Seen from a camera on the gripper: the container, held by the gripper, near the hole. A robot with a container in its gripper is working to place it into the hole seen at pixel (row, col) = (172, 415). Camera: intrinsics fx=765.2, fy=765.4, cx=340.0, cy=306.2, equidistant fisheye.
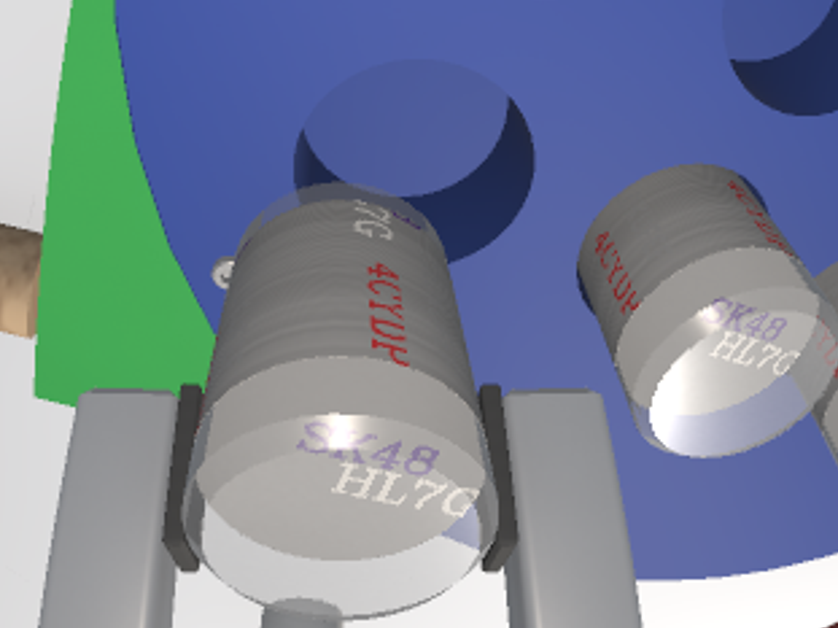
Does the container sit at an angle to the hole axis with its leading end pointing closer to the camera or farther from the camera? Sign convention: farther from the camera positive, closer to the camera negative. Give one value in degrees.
6

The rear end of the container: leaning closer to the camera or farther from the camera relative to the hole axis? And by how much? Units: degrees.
6° closer

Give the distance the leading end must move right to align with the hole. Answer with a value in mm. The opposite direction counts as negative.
11.3

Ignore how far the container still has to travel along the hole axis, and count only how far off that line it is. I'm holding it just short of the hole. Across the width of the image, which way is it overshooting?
To the left.

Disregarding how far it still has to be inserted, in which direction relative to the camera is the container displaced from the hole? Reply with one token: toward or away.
away

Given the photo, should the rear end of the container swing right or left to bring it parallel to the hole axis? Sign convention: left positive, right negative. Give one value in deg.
0

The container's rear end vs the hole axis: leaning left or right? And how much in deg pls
0°

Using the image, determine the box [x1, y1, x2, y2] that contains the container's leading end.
[248, 189, 432, 346]

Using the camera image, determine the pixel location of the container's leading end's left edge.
(249, 279)

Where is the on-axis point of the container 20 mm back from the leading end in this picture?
(340, 359)

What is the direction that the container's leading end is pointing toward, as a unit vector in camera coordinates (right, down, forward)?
[0.00, -0.56, 0.83]

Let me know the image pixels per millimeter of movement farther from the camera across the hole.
6.4

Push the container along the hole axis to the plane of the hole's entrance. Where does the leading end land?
(340, 266)

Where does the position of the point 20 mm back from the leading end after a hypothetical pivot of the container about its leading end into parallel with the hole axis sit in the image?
(340, 371)
